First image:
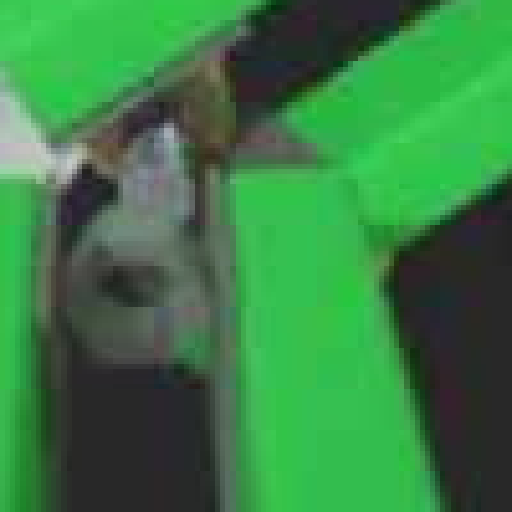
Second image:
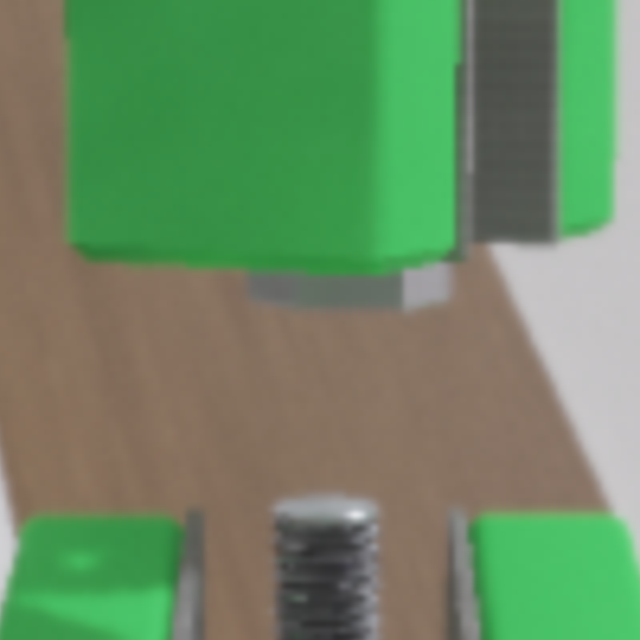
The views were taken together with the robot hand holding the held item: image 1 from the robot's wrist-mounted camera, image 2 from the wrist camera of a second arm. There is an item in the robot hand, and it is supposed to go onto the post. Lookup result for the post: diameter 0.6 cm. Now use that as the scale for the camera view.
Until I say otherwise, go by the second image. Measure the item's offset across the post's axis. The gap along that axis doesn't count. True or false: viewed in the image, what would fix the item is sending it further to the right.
False
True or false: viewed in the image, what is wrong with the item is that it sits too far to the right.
True
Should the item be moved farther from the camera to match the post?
No
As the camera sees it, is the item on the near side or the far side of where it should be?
the far side
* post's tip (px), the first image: (158, 203)
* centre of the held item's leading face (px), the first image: (136, 268)
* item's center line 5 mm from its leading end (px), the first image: (136, 303)
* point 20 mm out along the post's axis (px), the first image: (164, 338)
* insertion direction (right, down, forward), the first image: [0.00, -0.34, 0.94]
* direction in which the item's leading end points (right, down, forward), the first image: [0.01, -0.34, 0.94]
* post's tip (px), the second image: (325, 506)
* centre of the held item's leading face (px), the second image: (348, 302)
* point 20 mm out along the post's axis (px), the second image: (325, 134)
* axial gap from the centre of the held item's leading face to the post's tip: 10.9 mm
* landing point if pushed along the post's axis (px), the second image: (347, 501)
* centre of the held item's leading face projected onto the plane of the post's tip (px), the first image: (134, 199)
